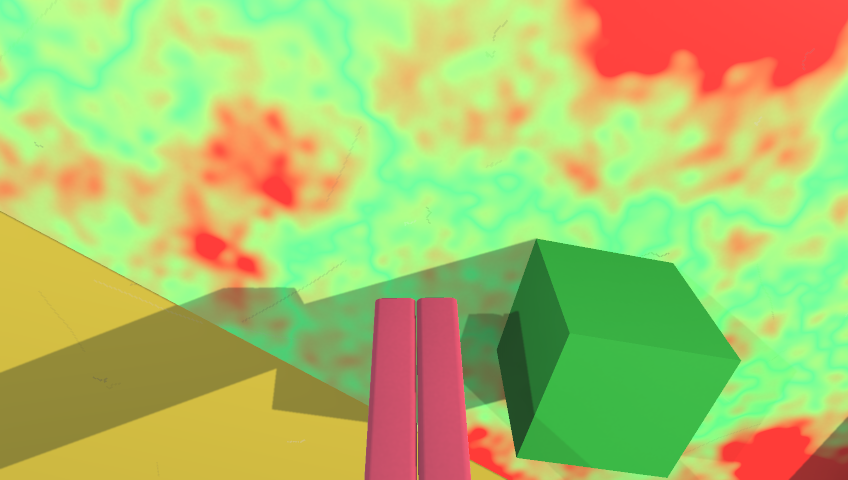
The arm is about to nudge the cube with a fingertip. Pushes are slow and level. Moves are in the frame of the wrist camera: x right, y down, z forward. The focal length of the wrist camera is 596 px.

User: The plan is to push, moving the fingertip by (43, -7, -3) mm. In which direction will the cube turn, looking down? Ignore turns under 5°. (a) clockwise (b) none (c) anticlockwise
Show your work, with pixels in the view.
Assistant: The push goes from (416, 331) to (625, 299).
In the view, it goes mostly right.
The center of mass is at (599, 354). Projected to the push's height, it's at (601, 359).
The push's line passes above the center of mass.
Pushing right, above the center of mass, turns it clockwise.
Answer: a
